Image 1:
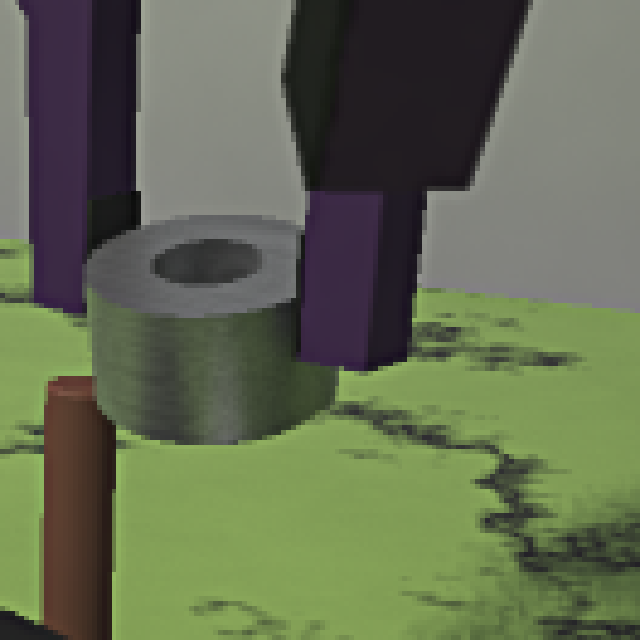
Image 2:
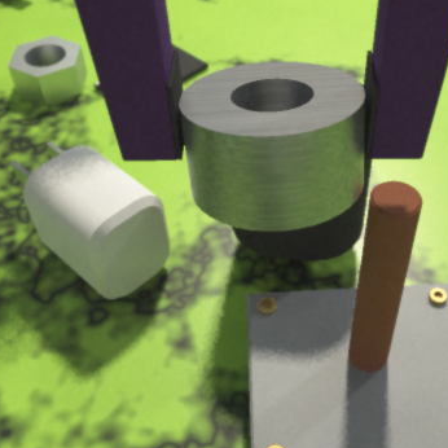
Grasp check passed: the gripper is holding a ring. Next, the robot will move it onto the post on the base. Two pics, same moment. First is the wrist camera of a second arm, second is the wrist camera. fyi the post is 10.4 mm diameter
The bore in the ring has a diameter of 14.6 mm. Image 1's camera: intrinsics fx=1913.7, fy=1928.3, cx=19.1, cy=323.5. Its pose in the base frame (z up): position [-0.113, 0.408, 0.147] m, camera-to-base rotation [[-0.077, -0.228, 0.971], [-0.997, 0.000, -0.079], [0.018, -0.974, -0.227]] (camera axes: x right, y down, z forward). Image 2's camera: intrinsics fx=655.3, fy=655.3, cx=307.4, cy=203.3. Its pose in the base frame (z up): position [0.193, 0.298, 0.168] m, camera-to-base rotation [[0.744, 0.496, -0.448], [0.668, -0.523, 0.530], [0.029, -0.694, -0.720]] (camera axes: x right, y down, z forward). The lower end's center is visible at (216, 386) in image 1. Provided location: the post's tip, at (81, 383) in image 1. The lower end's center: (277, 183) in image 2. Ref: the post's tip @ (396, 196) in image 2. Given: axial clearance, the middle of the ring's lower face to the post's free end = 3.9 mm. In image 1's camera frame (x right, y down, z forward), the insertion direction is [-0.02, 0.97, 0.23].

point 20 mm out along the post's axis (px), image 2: (411, 116)
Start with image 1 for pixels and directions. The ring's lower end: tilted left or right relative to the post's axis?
right
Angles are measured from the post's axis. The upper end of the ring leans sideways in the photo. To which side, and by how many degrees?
Left, 6°
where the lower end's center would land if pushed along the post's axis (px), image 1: (215, 415)
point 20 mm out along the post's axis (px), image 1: (85, 243)
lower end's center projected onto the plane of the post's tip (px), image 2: (277, 197)
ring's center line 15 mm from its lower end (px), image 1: (209, 283)
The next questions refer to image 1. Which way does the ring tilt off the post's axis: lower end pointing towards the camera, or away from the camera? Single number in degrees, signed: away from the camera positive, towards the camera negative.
12
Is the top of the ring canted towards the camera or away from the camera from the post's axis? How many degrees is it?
towards, 12°
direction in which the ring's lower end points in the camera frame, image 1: [0.10, 0.90, 0.42]
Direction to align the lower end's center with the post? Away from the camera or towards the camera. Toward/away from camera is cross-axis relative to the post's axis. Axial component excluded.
away
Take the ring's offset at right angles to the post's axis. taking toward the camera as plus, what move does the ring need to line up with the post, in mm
-14.0 mm
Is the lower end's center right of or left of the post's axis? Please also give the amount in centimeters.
right, 1.84 cm
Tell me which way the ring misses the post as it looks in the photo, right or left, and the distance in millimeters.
Right, 18.4 millimeters
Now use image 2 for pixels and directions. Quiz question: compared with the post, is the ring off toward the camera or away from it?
Toward it
